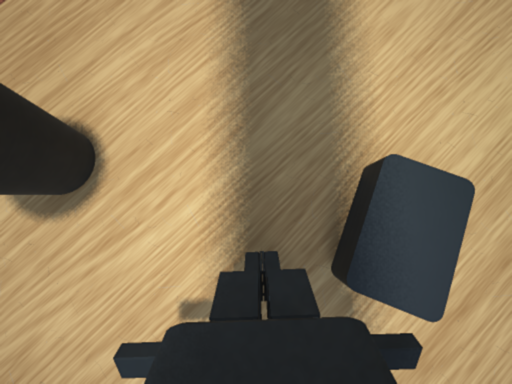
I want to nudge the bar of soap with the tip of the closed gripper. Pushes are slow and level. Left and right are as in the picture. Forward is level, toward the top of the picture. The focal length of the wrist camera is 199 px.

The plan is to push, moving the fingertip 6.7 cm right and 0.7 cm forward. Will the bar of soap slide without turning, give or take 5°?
No.

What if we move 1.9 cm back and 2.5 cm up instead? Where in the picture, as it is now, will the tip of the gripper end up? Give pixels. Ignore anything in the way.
(262, 318)

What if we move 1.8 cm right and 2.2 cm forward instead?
(290, 229)
